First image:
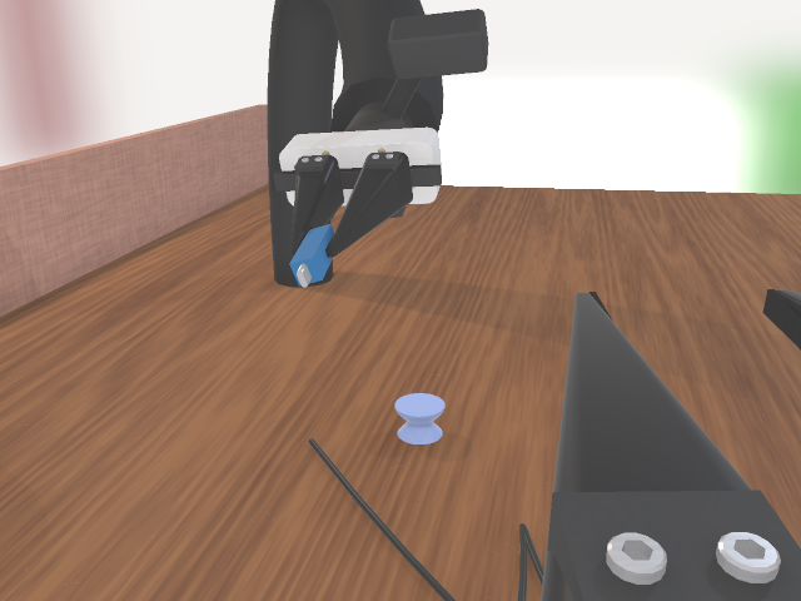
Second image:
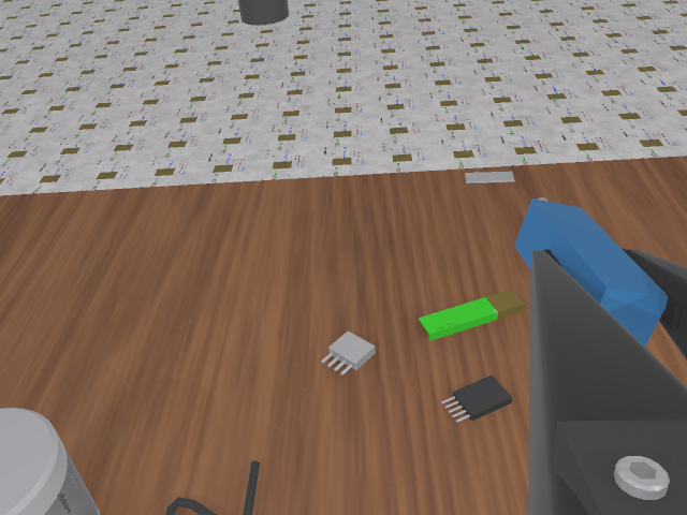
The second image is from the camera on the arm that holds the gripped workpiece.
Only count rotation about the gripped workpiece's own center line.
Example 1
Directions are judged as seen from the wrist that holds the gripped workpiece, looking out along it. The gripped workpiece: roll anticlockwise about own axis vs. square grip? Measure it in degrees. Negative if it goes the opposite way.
-13.2

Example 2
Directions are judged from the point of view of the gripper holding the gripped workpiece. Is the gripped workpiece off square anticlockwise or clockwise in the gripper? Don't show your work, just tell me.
clockwise

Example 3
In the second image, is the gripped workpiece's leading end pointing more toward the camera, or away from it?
away

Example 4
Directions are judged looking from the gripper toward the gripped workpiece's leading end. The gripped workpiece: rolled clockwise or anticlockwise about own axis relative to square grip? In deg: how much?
clockwise, 13.2 deg

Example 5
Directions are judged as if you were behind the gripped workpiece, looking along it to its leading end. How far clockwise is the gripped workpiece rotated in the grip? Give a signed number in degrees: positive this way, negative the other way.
13.2

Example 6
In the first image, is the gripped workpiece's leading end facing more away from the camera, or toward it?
toward
